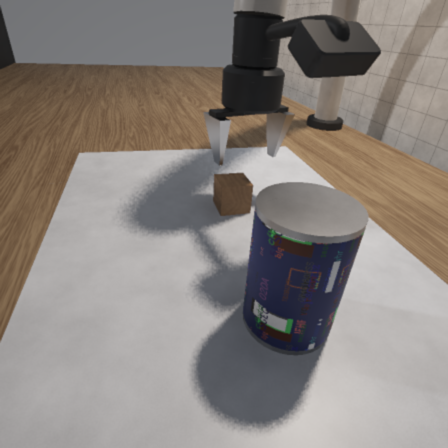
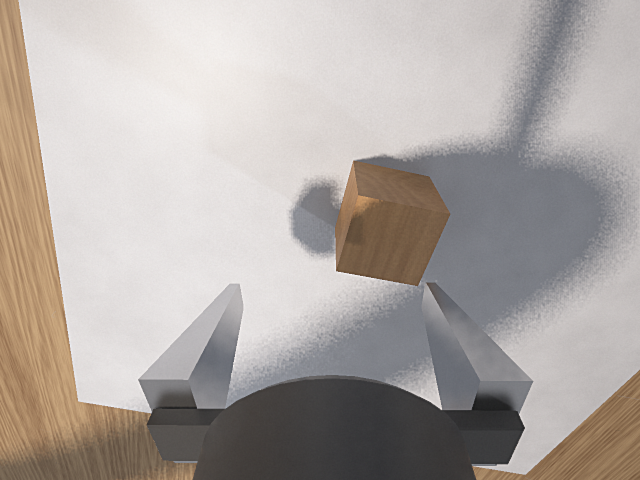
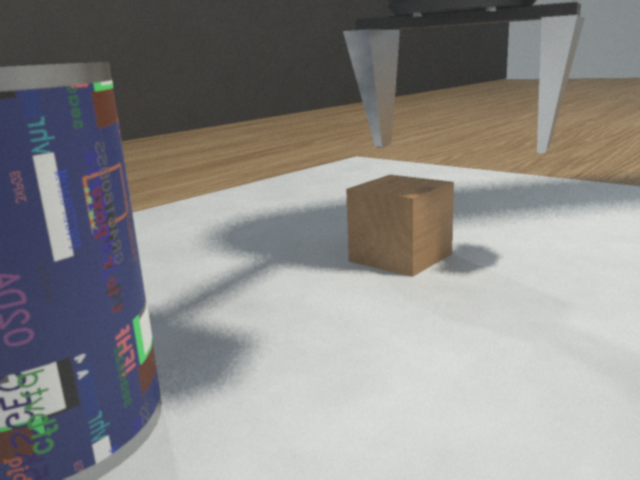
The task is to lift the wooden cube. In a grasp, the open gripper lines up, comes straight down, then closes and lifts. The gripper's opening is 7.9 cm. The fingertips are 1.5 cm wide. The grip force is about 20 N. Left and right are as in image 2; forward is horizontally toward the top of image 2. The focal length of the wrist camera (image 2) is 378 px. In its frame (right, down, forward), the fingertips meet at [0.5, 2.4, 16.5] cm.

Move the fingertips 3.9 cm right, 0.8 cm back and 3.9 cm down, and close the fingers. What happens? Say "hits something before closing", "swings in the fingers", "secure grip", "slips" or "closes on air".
secure grip

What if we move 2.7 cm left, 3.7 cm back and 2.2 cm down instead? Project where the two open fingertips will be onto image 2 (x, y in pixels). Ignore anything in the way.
[207, 318] and [353, 318]

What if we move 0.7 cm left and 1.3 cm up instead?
[219, 315] and [413, 314]

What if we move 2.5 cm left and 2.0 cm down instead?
[199, 267] and [363, 266]

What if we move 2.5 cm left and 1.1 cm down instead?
[191, 279] and [362, 278]
